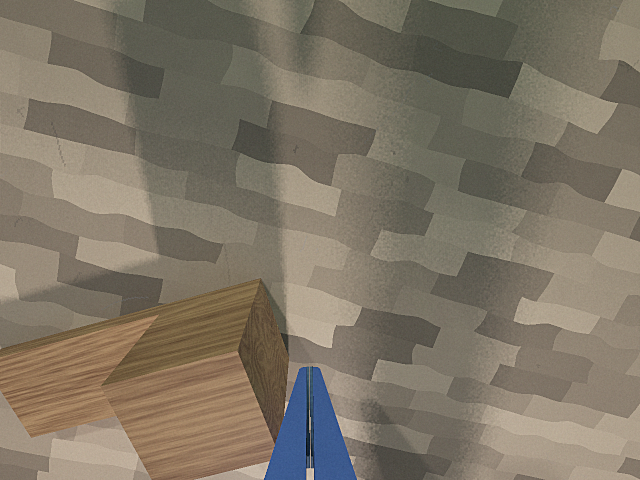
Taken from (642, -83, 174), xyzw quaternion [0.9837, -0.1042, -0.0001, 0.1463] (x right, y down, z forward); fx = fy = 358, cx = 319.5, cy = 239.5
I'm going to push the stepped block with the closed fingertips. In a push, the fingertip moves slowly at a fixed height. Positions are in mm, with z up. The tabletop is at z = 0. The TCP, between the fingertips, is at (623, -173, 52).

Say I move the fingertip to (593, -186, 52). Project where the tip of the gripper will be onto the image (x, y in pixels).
(245, 411)

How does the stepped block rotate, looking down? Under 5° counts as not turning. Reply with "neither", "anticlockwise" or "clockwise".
clockwise

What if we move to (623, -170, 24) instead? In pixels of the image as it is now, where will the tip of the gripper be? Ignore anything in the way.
(308, 328)

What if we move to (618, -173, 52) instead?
(296, 374)
